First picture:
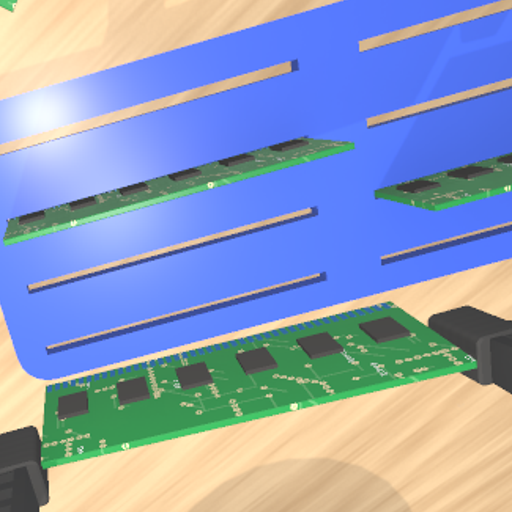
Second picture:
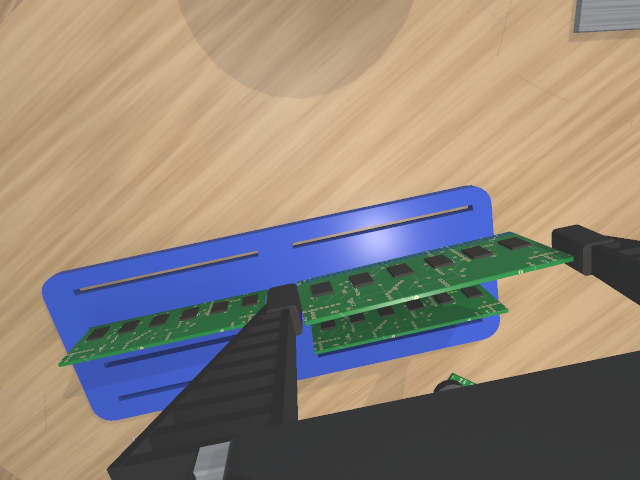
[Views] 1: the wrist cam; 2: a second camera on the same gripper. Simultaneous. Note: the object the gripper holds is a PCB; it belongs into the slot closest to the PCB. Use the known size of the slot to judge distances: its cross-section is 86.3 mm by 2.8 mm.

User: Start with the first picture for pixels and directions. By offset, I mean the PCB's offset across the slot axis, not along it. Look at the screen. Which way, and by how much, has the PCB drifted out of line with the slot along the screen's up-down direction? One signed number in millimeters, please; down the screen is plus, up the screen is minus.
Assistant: -2.6 mm
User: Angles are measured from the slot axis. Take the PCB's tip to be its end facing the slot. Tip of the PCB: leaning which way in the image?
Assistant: Right
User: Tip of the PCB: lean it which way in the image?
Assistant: Left
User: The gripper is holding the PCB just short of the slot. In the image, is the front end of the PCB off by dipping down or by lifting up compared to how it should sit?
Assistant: up
